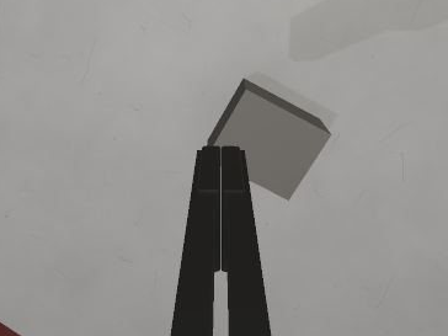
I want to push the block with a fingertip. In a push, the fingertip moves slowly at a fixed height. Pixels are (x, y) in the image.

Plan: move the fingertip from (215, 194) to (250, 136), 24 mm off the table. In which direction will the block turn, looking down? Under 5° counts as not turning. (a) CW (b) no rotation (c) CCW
a
